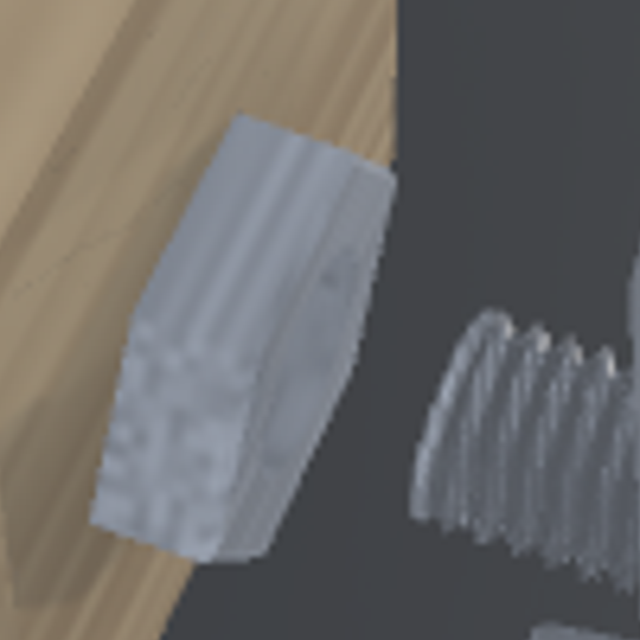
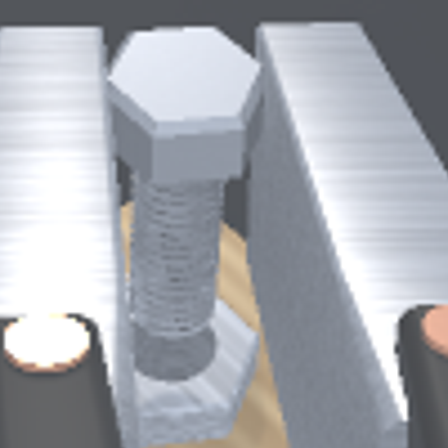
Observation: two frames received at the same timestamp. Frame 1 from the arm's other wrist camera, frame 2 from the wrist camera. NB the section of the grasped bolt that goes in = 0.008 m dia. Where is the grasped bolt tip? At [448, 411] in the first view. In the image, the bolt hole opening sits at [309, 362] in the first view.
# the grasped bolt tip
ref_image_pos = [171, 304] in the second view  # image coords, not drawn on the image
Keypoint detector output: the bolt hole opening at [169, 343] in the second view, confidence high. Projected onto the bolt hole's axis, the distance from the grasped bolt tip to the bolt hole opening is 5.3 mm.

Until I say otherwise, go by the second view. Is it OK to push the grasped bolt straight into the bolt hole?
Yes. It's lined up and straight, so push it straight in.
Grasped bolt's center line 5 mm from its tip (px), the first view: [582, 458]
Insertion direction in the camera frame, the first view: [-0.94, -0.31, 0.11]
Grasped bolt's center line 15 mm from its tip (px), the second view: [178, 183]
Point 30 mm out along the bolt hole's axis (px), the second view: [183, 95]
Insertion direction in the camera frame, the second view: [-0.03, 0.83, 0.56]
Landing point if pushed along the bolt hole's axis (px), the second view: [169, 344]
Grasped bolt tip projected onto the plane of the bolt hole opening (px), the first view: [308, 363]
